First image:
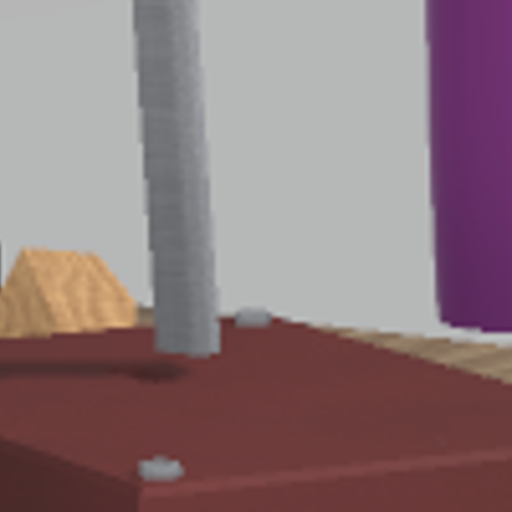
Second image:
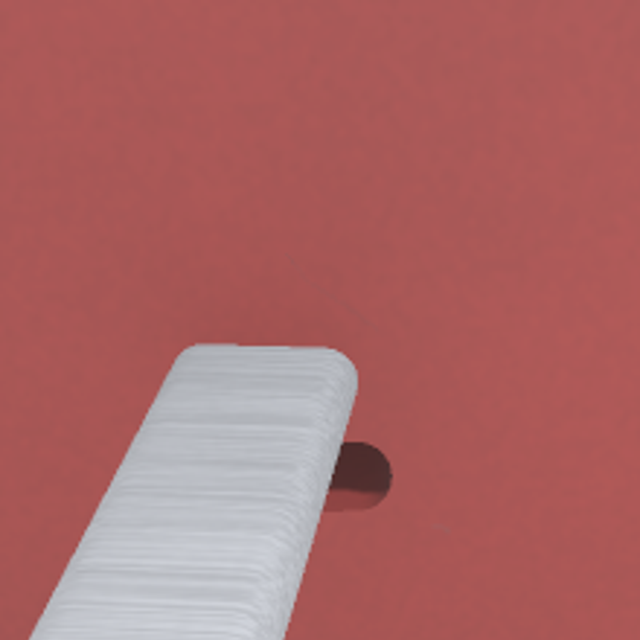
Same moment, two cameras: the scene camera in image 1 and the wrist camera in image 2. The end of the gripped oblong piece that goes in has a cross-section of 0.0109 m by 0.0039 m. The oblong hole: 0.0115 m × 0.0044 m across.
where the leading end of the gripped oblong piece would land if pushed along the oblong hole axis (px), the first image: (188, 367)
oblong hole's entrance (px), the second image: (297, 477)
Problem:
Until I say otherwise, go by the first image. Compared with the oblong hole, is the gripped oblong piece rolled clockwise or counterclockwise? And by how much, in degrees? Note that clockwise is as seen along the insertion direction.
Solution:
clockwise, 1 degree
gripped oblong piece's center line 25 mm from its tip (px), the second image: (186, 570)
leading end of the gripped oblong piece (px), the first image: (188, 351)
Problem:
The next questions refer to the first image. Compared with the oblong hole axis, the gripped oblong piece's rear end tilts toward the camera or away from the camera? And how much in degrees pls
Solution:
away, 4 degrees
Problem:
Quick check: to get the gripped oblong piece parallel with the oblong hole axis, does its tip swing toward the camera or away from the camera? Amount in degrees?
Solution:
away, 4 degrees
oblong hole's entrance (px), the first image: (142, 374)
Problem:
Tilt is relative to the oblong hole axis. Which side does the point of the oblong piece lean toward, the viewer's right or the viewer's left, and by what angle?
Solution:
The viewer's right, 4°
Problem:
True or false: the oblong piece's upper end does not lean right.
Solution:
true
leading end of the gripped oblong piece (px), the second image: (264, 378)
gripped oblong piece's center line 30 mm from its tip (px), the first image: (169, 85)
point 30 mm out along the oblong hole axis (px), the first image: (141, 108)
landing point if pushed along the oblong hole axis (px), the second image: (266, 368)
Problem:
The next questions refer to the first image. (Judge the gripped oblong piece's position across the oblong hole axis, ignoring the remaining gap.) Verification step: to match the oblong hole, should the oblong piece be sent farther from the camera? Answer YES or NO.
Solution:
NO
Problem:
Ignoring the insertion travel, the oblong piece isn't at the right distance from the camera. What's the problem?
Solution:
It's too far from the camera.
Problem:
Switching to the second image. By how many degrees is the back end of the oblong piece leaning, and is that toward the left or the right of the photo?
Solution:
5°, toward the left.
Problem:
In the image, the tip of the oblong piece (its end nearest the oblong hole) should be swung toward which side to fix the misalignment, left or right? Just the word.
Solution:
left
